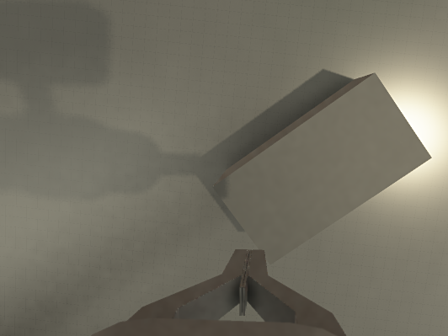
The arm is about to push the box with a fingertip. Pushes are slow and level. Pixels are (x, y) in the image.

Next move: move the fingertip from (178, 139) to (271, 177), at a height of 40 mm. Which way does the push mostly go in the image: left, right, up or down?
right

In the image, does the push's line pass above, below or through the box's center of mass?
Below it

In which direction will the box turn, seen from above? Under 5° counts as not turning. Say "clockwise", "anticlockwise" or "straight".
anticlockwise
